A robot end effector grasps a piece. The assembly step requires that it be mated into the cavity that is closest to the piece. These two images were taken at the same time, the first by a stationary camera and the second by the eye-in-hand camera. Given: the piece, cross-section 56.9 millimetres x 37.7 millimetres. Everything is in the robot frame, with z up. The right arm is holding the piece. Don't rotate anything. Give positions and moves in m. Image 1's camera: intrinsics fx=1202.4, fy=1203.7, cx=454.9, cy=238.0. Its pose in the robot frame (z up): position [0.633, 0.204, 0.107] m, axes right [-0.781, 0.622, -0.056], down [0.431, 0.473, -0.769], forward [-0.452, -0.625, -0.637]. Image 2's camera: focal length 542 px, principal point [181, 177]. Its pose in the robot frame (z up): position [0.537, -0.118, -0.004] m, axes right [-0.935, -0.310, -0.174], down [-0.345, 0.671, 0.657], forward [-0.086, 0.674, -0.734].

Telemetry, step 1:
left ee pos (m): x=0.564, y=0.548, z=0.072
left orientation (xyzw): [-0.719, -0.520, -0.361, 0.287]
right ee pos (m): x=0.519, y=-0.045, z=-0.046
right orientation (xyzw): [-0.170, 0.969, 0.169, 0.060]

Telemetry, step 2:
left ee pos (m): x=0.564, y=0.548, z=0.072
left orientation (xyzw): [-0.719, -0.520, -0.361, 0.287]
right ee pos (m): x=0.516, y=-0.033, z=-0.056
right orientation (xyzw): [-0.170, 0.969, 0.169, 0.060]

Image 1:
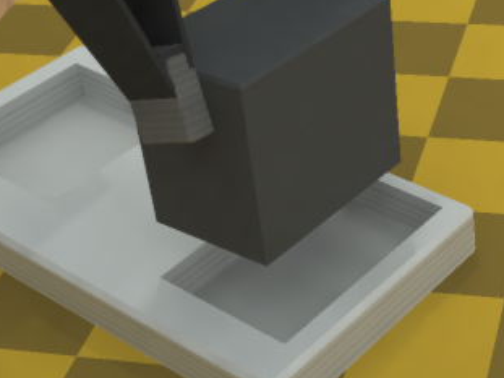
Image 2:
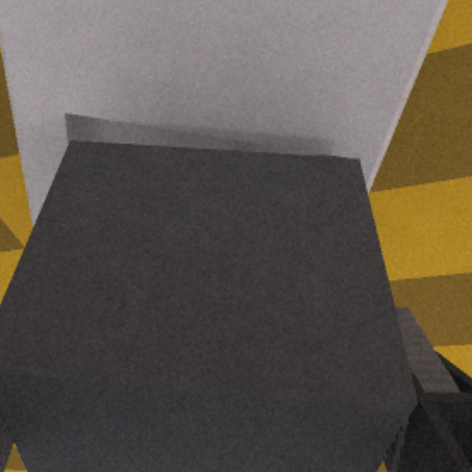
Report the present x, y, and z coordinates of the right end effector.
x=0.516, y=-0.033, z=-0.056

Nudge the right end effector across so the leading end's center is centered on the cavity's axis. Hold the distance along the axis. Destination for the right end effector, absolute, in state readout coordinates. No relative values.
x=0.517, y=-0.023, z=-0.056

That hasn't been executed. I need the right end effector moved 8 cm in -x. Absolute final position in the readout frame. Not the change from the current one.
x=0.436, y=-0.033, z=-0.056
